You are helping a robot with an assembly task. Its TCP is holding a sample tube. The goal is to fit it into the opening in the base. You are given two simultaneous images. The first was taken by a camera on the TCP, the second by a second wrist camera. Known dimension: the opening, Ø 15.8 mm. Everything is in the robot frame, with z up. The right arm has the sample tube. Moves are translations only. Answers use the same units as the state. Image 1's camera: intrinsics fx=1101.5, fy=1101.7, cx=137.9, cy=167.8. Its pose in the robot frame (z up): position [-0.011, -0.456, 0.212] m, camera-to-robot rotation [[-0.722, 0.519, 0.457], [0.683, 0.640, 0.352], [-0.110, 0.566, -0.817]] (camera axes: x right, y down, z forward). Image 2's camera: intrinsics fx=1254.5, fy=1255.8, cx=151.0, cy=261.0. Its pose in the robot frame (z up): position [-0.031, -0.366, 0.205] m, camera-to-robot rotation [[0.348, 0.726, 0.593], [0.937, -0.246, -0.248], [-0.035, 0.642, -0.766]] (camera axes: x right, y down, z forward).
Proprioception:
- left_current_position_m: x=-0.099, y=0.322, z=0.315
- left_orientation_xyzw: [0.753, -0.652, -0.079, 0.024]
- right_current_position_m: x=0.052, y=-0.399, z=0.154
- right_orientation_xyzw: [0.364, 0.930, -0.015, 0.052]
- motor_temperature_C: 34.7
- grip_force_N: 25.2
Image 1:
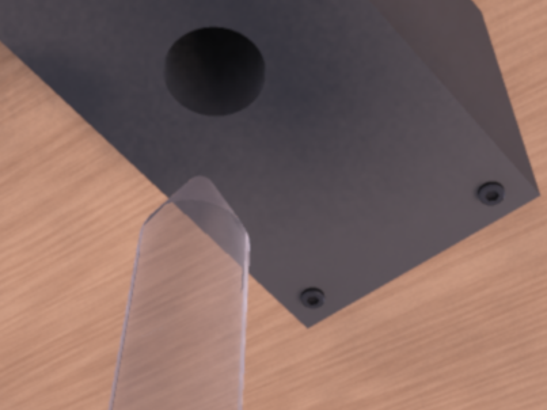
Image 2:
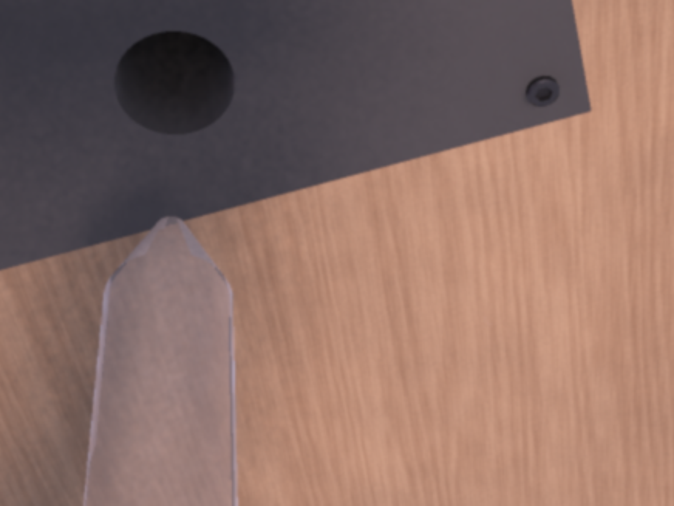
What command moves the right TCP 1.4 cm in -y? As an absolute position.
x=0.052, y=-0.413, z=0.154
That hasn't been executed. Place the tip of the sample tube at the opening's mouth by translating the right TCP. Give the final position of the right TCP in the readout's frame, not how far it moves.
x=0.052, y=-0.399, z=0.124
